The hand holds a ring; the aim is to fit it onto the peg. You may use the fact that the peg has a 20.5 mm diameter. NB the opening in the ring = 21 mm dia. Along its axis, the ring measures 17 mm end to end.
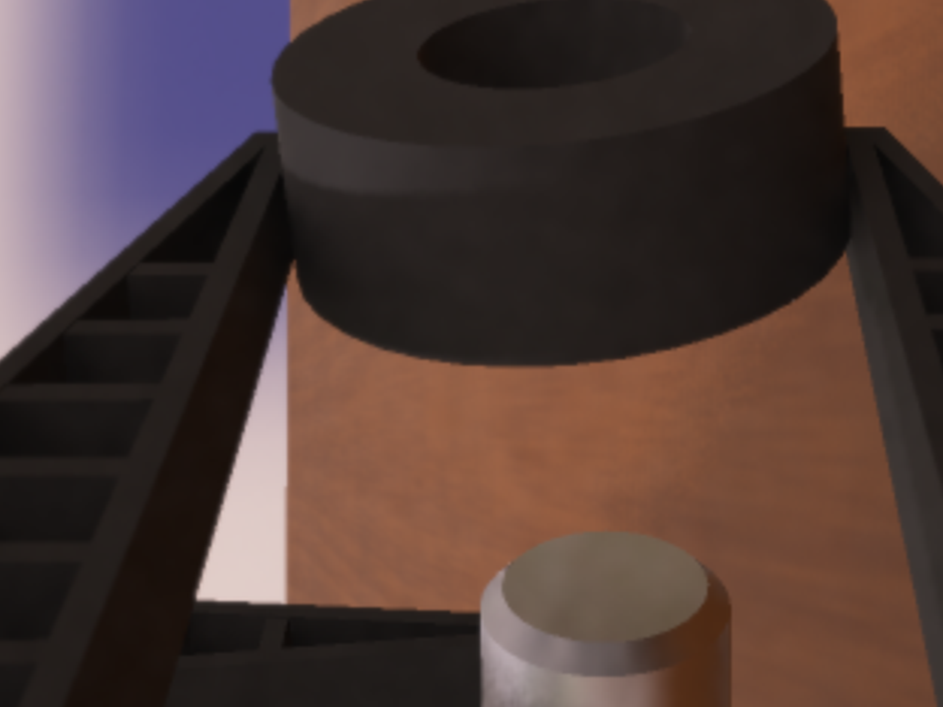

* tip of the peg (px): x=604, y=584
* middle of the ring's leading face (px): x=573, y=241
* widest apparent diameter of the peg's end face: 205 px
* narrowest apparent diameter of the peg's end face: 111 px
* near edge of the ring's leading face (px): x=574, y=366
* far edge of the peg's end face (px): x=603, y=531
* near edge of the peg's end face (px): x=606, y=642
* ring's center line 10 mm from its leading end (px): x=561, y=121
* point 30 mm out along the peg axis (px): x=599, y=242
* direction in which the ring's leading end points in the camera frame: [0.09, 0.97, 0.23]

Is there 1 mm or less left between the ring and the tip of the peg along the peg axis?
no
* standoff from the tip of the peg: 31 mm
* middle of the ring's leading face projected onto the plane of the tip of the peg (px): x=580, y=591
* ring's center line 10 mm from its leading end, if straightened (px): x=571, y=120

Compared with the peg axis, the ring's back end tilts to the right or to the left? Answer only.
left

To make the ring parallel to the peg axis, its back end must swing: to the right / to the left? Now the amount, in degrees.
right, 4 deg

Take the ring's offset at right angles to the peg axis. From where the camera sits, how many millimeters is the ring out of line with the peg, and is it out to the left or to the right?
2 mm, to the left

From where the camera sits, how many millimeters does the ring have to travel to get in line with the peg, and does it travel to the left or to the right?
2 mm, to the right

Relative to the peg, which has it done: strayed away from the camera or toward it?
toward

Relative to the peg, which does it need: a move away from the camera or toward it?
away
